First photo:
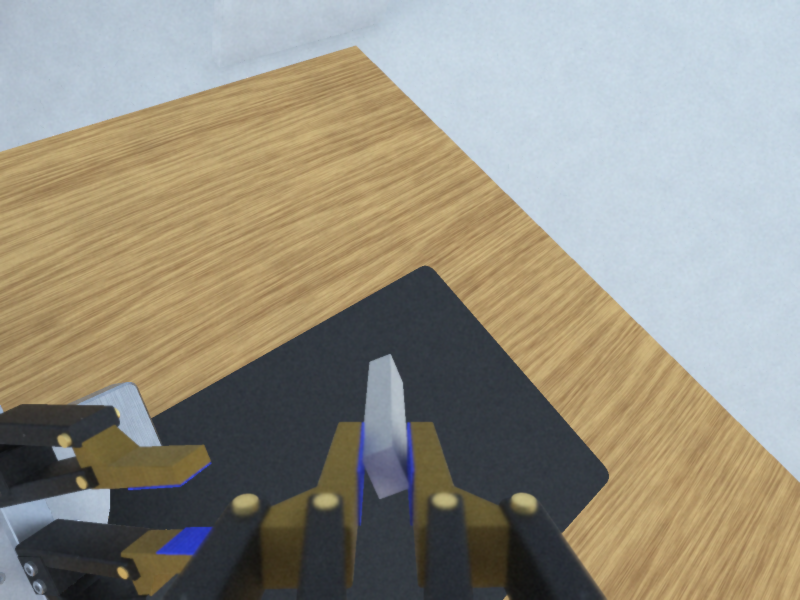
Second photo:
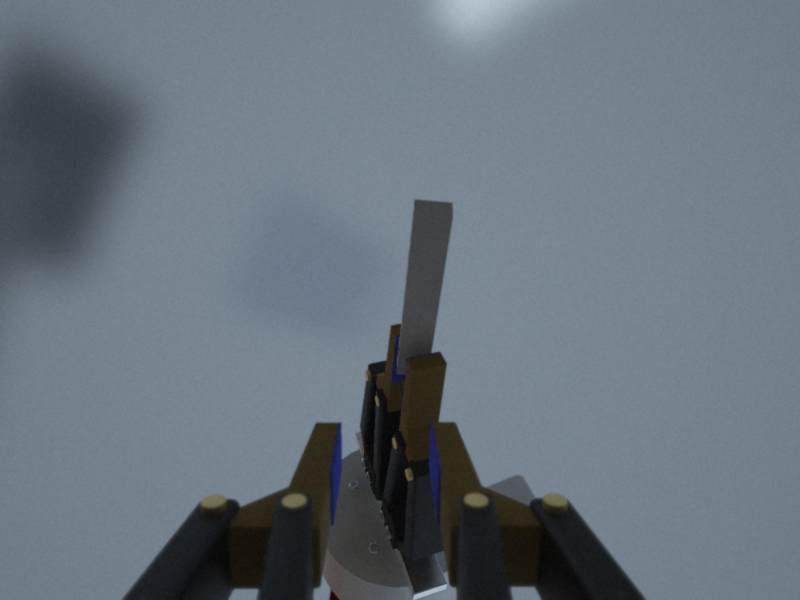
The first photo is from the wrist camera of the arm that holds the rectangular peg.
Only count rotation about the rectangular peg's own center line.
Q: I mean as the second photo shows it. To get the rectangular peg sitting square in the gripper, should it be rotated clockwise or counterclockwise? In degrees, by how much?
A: 22 degrees counterclockwise

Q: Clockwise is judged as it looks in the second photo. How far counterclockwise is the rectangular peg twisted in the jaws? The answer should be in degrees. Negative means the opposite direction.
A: -22

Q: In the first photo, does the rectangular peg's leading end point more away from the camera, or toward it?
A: away

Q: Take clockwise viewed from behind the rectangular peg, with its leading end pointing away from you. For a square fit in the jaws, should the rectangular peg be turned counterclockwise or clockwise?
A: clockwise

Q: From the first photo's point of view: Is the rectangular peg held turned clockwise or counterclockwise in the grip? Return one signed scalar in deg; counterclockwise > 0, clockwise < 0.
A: 22
